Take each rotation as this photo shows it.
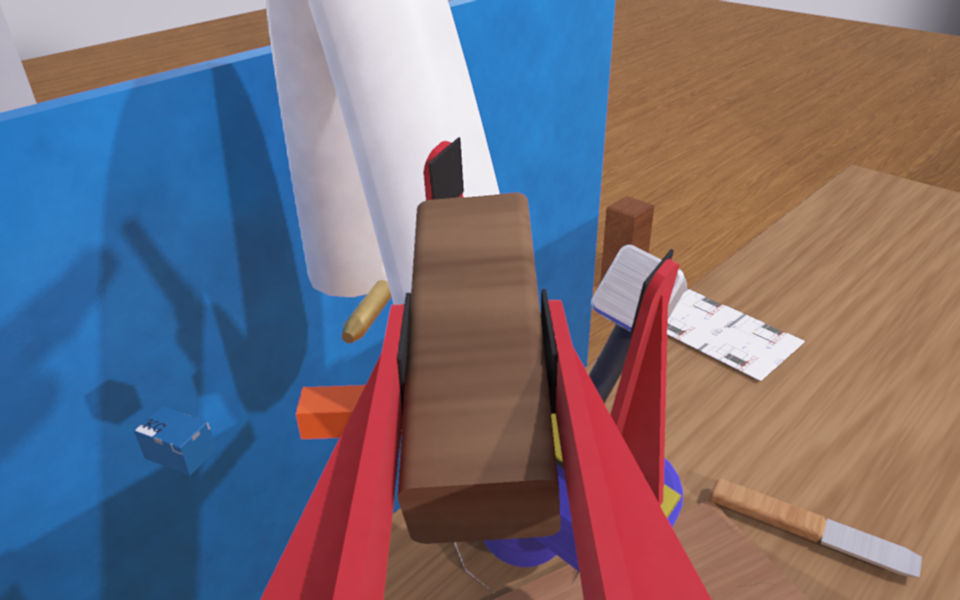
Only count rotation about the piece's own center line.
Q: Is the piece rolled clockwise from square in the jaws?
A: No
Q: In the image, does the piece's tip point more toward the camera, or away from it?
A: Away
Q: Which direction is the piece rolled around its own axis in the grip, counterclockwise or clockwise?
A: Counterclockwise
